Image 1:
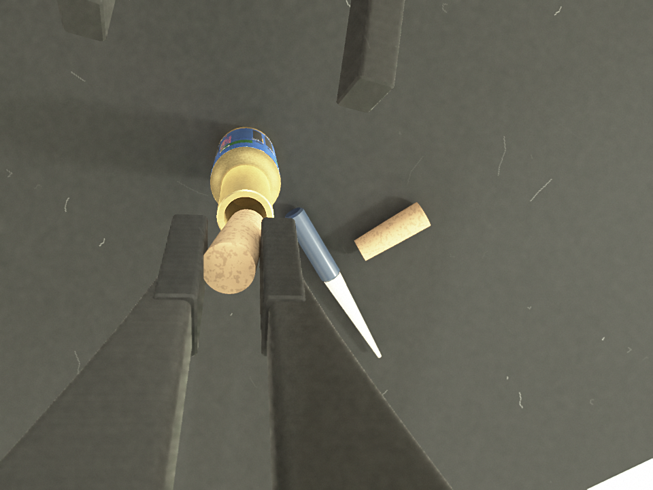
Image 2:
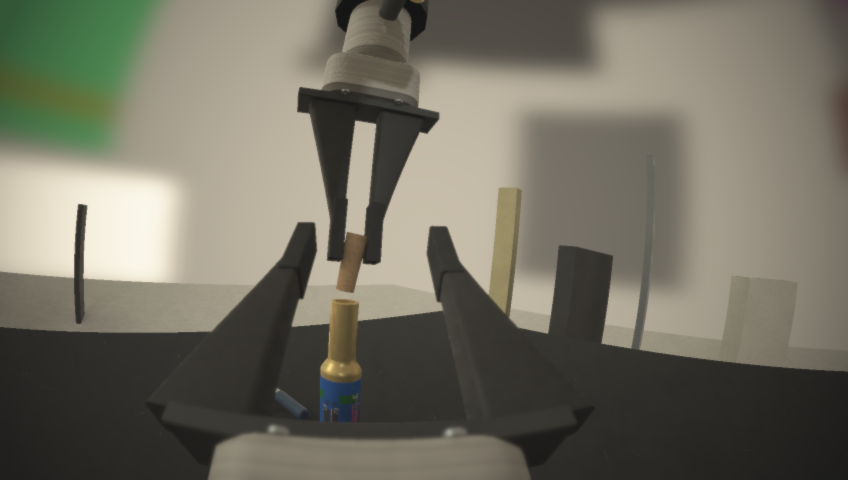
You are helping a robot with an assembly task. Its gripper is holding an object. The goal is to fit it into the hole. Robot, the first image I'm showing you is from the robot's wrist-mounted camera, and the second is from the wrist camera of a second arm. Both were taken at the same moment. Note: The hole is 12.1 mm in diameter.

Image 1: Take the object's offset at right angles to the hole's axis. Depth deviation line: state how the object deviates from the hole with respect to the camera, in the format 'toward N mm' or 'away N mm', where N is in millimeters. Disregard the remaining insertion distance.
away 1.1 mm
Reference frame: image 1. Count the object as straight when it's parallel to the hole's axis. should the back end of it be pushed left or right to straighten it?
right
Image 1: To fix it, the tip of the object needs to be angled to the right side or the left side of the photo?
It needs to be angled to the left side.
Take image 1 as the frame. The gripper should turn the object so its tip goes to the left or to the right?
So the tip goes to the left.
